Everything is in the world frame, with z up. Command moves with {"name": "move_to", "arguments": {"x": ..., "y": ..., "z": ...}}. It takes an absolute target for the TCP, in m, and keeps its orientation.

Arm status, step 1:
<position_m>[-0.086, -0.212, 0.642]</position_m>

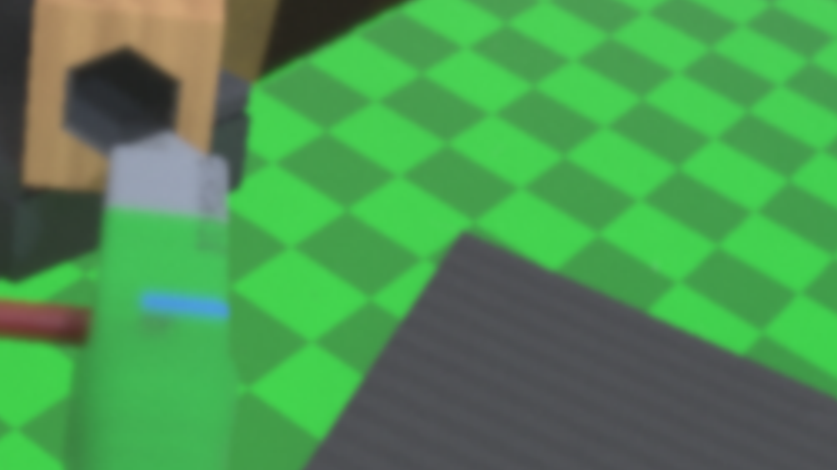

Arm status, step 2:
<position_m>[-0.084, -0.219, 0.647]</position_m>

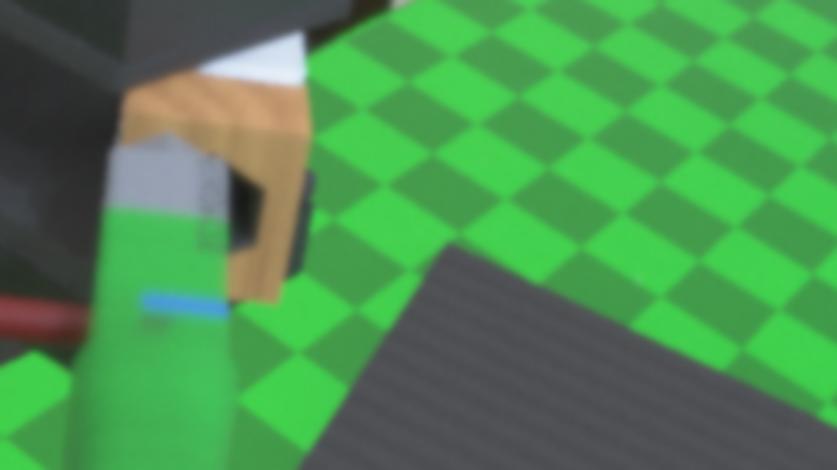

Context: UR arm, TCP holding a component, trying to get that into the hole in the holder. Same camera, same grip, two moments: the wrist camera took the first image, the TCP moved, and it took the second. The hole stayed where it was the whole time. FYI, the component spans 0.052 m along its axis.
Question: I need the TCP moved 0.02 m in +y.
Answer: {"name": "move_to", "arguments": {"x": -0.084, "y": -0.199, "z": 0.647}}
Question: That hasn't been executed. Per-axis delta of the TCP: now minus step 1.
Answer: [0.002, -0.007, 0.005]
